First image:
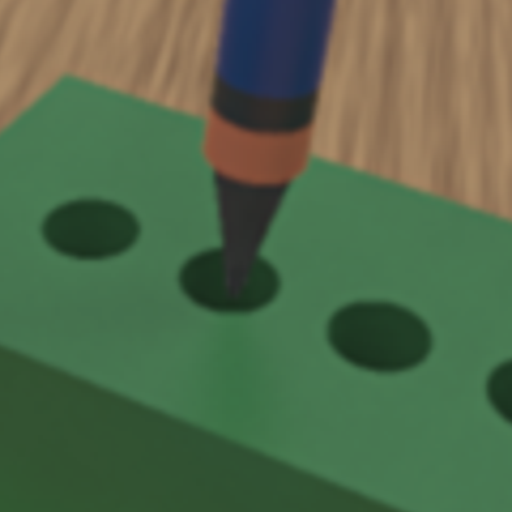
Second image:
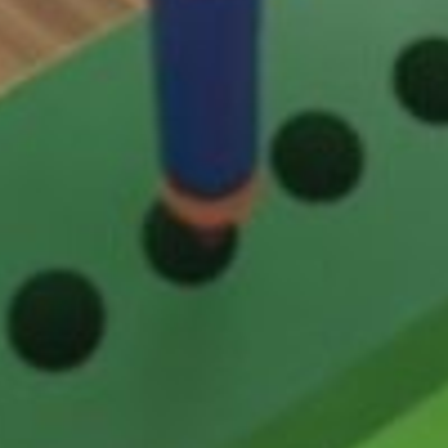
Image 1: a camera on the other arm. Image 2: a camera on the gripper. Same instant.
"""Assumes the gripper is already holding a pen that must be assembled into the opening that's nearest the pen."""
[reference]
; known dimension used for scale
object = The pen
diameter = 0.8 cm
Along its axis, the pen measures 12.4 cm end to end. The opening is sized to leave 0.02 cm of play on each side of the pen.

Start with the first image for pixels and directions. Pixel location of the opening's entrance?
(229, 279)
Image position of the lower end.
(233, 294)
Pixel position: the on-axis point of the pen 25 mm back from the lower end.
(277, 14)
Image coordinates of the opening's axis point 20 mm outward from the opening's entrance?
(246, 71)
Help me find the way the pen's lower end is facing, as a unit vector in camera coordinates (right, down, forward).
[-0.10, 0.84, 0.54]
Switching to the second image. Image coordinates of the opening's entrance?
(189, 236)
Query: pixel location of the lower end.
(211, 245)
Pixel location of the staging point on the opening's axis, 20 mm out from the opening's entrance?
(190, 152)
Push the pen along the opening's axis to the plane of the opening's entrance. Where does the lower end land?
(211, 245)
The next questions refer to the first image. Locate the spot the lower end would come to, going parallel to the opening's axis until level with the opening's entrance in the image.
(233, 296)
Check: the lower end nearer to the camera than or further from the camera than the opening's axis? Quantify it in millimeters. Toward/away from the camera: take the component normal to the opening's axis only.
Nearer, 2 mm
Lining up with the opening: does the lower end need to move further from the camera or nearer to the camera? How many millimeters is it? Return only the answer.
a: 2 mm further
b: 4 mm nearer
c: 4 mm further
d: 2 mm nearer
a
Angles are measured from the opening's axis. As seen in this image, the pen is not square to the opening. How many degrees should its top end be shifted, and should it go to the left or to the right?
3 degrees, to the left
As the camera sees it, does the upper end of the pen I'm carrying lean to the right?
Yes
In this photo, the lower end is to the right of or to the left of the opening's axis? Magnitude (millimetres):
0 mm
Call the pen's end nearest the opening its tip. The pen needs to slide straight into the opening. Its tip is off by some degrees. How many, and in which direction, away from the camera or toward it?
4 degrees, toward the camera.
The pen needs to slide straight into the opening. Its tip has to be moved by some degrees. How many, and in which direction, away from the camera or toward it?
4 degrees, away from the camera.
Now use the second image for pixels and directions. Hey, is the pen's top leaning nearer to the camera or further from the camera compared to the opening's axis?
Further
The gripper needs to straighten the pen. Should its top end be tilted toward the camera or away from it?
toward
